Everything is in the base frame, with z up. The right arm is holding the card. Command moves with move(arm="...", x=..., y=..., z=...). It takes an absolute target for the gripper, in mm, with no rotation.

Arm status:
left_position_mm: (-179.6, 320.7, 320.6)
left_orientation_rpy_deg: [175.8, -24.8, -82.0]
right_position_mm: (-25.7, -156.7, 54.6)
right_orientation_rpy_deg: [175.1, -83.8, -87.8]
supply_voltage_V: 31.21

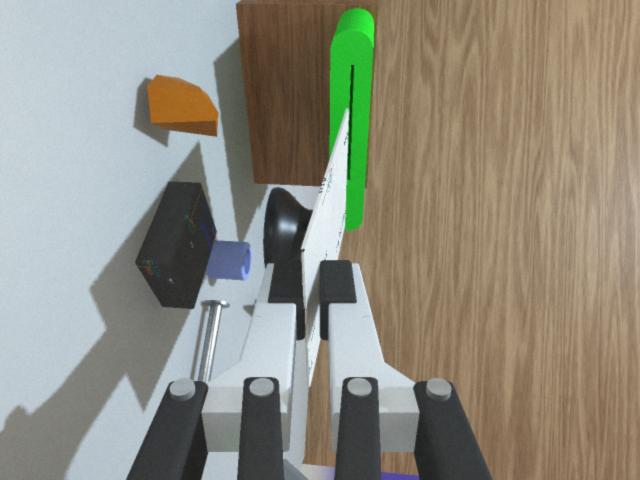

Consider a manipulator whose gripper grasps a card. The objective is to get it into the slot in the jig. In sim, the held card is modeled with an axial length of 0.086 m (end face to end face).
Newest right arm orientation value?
[175.1, -83.8, -87.8]
